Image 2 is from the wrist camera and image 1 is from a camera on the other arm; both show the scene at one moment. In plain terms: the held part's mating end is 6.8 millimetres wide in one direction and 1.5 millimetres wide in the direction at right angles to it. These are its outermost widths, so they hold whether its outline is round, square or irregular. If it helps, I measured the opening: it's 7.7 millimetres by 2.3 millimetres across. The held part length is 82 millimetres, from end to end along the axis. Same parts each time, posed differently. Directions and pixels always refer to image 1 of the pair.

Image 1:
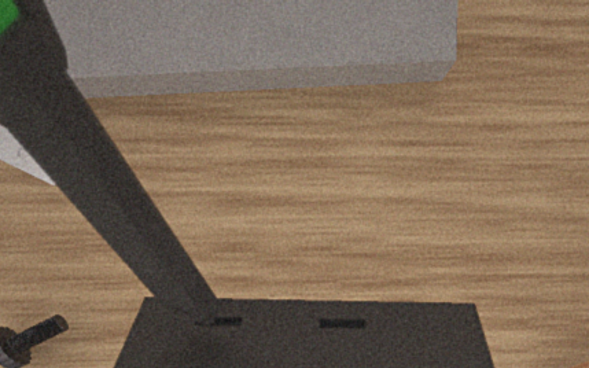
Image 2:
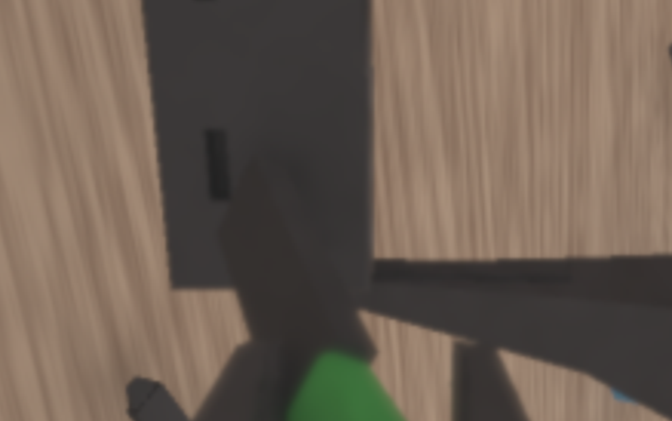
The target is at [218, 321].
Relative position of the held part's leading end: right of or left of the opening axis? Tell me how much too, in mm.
Left, 2.1 mm

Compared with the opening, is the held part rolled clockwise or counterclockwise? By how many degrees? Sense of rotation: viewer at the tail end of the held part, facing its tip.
Clockwise, 29°

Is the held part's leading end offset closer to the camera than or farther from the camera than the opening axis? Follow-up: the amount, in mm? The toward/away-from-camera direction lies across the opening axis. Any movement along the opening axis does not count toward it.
Closer, 2.3 mm

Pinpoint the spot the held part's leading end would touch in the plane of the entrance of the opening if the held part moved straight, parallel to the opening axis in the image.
[208, 332]

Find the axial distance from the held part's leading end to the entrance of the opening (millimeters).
1.8 mm

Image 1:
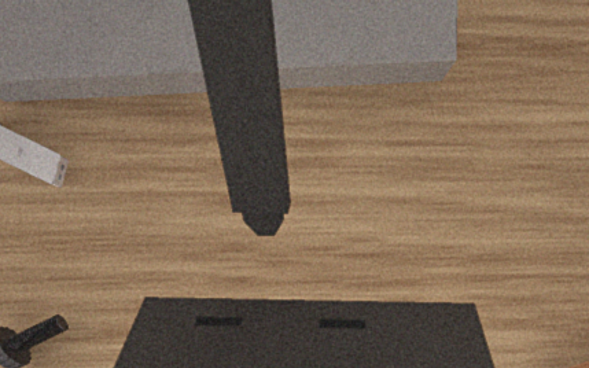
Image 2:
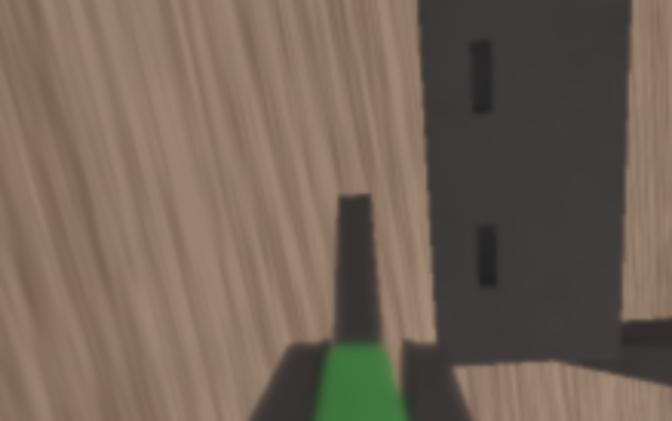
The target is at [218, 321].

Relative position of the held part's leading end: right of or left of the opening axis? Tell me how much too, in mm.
Right, 10.1 mm

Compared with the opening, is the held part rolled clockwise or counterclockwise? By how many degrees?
Clockwise, 4°

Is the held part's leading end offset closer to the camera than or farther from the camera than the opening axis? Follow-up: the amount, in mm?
Farther, 12.9 mm

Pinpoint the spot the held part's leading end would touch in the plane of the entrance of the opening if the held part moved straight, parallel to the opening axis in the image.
[269, 270]

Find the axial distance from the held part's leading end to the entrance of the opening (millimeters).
6.9 mm

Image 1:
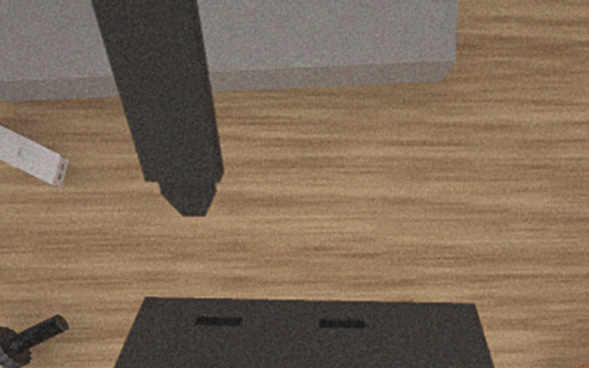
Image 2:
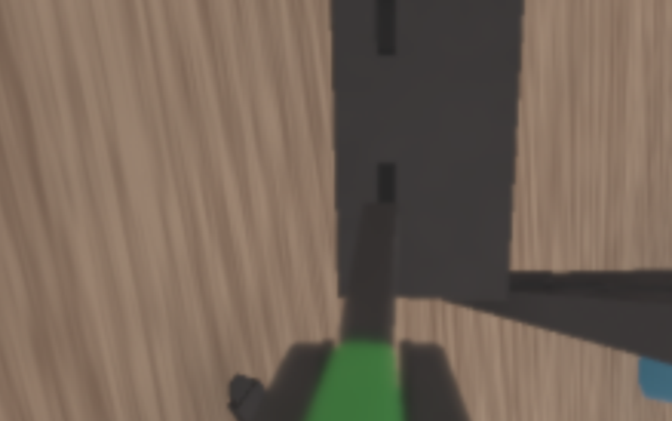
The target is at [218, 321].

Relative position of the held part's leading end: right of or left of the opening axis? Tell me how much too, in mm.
0.0 mm

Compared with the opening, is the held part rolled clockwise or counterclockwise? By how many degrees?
0°

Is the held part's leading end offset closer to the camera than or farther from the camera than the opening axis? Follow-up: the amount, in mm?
0.0 mm

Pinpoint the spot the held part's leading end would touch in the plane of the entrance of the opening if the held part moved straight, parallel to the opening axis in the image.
[218, 321]

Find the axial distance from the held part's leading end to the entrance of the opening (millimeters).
17.7 mm

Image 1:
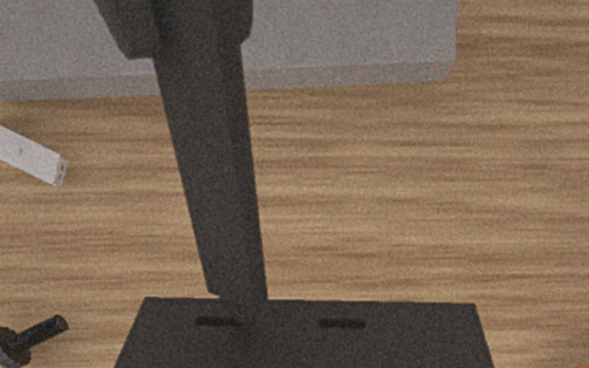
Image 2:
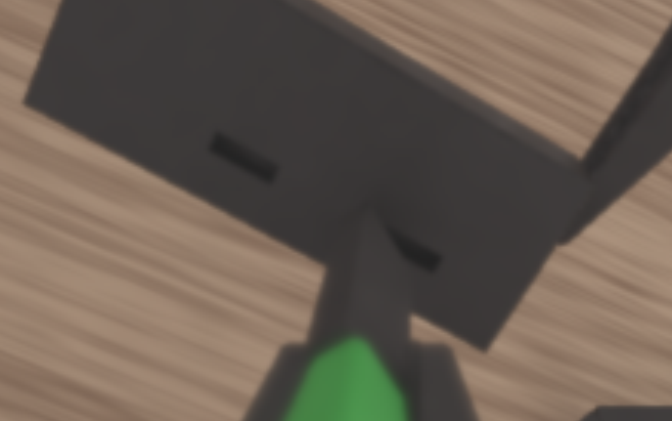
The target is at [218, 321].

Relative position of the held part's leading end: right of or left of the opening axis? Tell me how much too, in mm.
Right, 3.8 mm

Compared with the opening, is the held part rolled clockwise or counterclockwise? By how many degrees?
Clockwise, 29°

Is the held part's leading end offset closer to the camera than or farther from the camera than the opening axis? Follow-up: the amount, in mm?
Closer, 1.1 mm

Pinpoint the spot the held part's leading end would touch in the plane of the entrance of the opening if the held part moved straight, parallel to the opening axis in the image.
[242, 321]

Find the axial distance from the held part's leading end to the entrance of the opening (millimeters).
0.1 mm

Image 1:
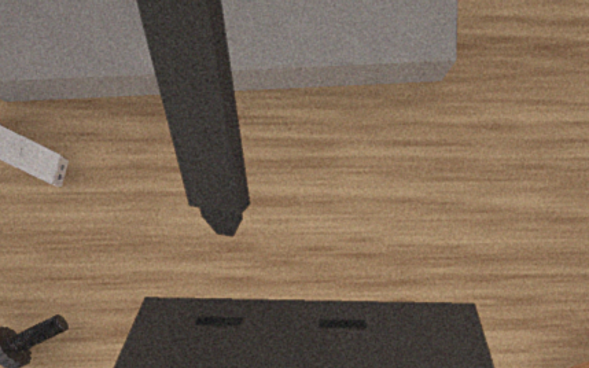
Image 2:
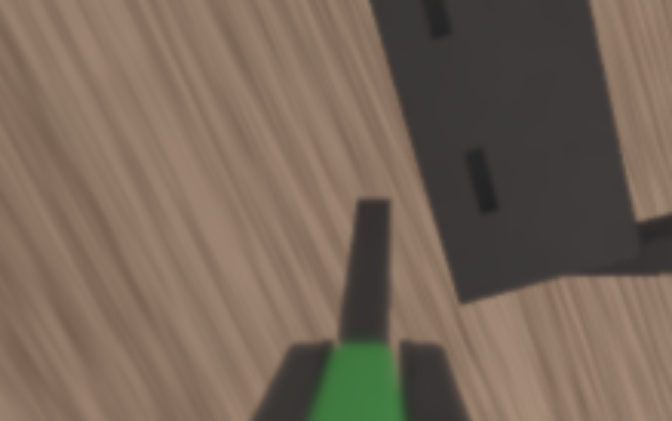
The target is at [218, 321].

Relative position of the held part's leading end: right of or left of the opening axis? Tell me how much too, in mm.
Right, 3.9 mm

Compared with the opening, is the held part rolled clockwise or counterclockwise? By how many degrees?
Clockwise, 17°

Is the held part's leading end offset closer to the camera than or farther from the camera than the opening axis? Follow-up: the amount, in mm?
Farther, 11.9 mm

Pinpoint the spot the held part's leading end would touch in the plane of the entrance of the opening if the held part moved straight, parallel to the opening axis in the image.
[233, 277]

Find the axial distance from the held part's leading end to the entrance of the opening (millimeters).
8.2 mm
